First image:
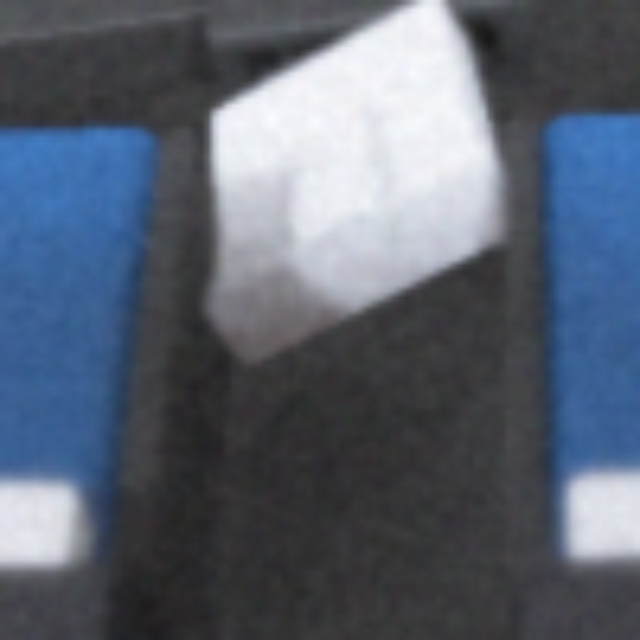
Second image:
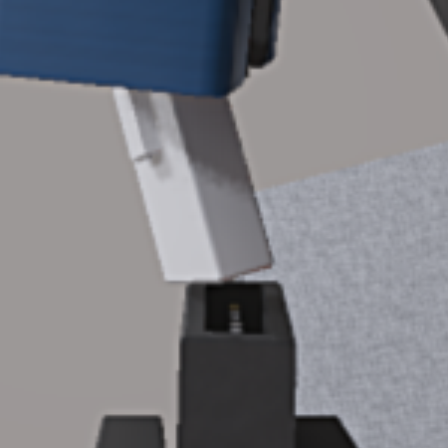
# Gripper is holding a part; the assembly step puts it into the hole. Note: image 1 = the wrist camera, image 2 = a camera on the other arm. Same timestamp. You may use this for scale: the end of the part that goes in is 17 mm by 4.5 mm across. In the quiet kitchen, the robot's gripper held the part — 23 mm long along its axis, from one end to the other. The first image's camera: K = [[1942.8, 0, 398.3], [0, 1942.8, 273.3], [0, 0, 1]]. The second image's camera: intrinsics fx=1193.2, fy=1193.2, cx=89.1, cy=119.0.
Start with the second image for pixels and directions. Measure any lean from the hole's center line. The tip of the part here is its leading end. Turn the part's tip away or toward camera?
away

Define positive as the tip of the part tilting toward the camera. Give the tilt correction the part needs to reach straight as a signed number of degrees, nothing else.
-9

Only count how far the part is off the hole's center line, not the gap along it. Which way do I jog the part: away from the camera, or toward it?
away

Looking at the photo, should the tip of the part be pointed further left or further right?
It should be pointed further left.

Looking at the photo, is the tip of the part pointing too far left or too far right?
It's pointing too far right.

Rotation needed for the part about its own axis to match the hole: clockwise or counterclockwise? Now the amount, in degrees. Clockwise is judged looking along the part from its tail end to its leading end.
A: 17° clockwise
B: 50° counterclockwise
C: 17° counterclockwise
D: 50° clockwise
A

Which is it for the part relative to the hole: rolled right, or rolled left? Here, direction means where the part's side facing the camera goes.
Right

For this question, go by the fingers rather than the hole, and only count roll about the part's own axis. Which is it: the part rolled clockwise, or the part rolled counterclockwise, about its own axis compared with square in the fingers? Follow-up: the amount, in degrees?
25° counterclockwise
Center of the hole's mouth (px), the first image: (372, 63)
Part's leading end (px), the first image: (339, 79)
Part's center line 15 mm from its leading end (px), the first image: (355, 191)
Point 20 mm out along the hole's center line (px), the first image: (369, 294)
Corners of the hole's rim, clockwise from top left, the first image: (236, 53), (496, 19), (507, 73), (254, 106)
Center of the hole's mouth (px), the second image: (236, 305)
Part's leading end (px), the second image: (217, 276)
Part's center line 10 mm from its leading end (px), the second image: (184, 155)
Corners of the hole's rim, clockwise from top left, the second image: (205, 281), (263, 283), (273, 335), (203, 331)
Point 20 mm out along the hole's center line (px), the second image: (244, 59)
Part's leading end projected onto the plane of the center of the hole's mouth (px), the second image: (216, 310)
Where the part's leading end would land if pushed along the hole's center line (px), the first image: (340, 50)

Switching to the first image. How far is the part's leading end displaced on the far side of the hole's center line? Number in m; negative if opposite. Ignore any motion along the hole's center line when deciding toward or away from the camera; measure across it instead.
-0.0012

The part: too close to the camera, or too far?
Too close
